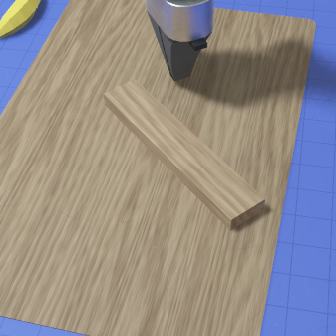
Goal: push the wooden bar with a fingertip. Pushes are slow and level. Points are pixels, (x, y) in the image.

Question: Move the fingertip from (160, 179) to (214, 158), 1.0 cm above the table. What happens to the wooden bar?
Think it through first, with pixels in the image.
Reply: In the image, it goes mostly right.
The center of mass is at (178, 147).
The push's line passes below the center of mass.
Pushing right, below the center of mass, turns it counterclockwise.
Answer: It slides, and turns counterclockwise by about 25° (seen from above).
